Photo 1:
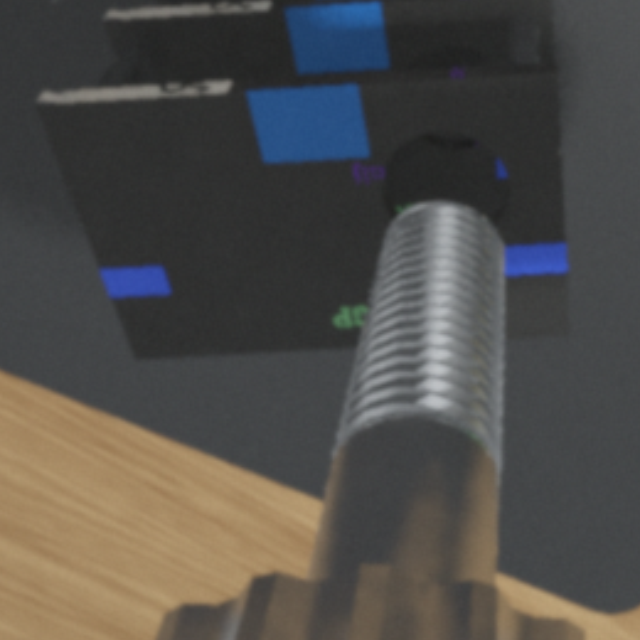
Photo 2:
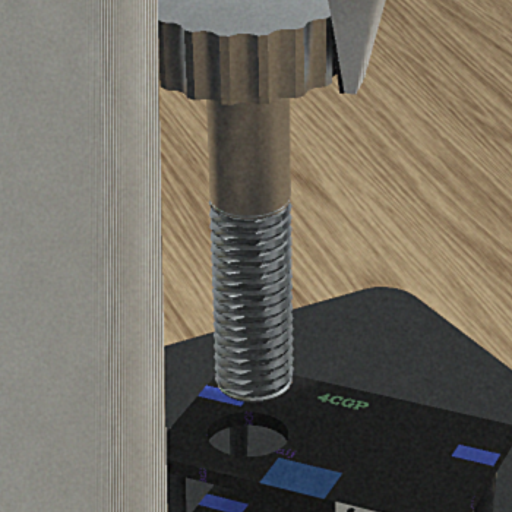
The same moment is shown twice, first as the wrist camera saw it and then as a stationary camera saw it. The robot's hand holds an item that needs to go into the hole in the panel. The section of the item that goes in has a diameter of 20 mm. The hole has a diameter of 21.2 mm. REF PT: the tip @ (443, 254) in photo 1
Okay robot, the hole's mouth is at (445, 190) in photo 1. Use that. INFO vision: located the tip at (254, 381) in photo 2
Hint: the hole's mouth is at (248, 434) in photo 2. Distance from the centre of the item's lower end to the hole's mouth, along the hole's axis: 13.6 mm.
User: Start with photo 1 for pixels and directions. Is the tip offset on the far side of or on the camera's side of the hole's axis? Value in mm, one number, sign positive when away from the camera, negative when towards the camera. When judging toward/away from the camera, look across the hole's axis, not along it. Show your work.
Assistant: Photo 1: tip at (443, 254), hole at (445, 190)
Photo 2: tip at (254, 381), hole at (248, 434)
Let g be the gap along the axis, d the offset away from photo 1's camera, and s the offset to the right in photo 1
s ≈ 0.7 mm
In photo 1 it looks 9.9 mm out along the axis: 0.49 g + 0.87 d = 9.9
In photo 2 it looks 13.3 mm out along the axis: 0.84 g + 0.45 d + 0.31 s = 13.3
Solving: g = 13.6 mm, d = 3.7 mm
So: 3.7
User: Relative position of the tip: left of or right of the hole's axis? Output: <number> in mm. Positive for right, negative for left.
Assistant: 0.7
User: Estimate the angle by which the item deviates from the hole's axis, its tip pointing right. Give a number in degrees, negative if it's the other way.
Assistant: 1
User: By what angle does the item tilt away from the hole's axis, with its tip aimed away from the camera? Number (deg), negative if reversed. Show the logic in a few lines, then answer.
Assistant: If it were straight, the item would be seen about 33° from end-on
It's seen about 29° from end-on
Its tail end leans 33 - 29 = 4° towards the camera, so its tip points away from the camera
So: 4
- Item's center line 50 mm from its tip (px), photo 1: (418, 456)
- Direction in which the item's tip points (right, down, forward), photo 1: [-0.02, -0.59, 0.81]
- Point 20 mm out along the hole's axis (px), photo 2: (248, 367)
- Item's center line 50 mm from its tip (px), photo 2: (250, 211)
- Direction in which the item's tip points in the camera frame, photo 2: [0.05, 0.79, 0.62]
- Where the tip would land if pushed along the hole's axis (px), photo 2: (253, 426)
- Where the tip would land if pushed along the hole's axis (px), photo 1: (447, 210)
